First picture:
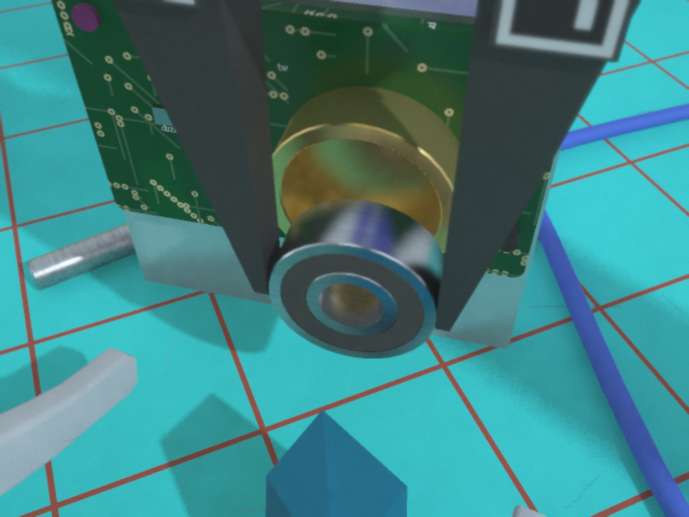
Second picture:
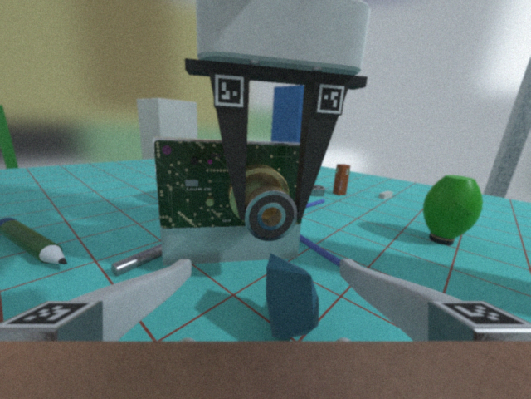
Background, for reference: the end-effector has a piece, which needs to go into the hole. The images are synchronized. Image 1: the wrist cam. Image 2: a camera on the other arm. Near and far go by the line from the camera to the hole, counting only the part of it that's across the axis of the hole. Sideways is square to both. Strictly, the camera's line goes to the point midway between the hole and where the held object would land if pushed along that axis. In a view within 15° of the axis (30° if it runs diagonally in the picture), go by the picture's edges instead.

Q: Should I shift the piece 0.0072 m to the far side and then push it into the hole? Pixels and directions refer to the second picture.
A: No. That move goes the wrong way. Move the piece 0.0072 m to the near side. Then push it straight in.
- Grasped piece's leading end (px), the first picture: x=363, y=261
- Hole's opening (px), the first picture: x=358, y=207
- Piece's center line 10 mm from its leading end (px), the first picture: x=354, y=294
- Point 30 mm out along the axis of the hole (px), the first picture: x=325, y=303
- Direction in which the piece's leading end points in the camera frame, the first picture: [0.22, -0.70, 0.68]
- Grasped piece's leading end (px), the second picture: x=267, y=210
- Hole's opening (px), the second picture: x=260, y=197
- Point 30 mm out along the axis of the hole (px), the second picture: x=268, y=211
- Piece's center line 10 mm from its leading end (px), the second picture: x=270, y=215
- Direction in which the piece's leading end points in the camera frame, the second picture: [-0.21, -0.30, 0.93]
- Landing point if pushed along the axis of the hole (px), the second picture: x=264, y=205
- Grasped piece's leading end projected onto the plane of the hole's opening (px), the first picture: x=374, y=229
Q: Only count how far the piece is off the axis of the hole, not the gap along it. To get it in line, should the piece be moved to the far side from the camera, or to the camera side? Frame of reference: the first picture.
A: To the camera side, 5.2 mm.
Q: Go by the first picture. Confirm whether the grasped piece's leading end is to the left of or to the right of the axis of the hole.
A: Right
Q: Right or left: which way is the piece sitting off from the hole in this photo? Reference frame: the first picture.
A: right
